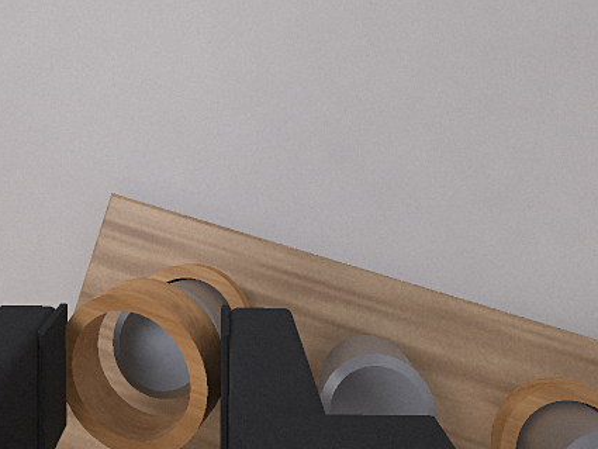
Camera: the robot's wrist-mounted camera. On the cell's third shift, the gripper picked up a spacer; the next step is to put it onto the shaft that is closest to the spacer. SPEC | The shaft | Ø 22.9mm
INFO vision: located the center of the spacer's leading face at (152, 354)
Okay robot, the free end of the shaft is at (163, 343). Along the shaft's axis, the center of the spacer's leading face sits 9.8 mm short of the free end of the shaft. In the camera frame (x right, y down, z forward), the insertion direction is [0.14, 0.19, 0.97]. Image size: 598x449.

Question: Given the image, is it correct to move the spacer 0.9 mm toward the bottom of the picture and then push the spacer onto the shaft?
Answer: Not yet. That move goes the wrong way. Tilt the spacer's rear end 13° right and 15° toward the top of the picture, pivoting on its leading end. Move the spacer 0.9 mm toward the top of the picture. Then slide it straight on.
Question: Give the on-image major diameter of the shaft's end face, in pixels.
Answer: 95
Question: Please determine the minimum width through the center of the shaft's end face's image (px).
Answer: 88
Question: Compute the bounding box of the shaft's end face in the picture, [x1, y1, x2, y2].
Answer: [119, 296, 207, 390]
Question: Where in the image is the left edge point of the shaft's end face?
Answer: (119, 342)
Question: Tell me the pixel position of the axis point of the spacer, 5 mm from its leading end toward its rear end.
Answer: (140, 365)
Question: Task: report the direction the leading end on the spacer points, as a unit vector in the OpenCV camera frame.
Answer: [0.36, -0.09, 0.93]
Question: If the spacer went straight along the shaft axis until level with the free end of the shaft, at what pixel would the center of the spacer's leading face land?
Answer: (163, 347)
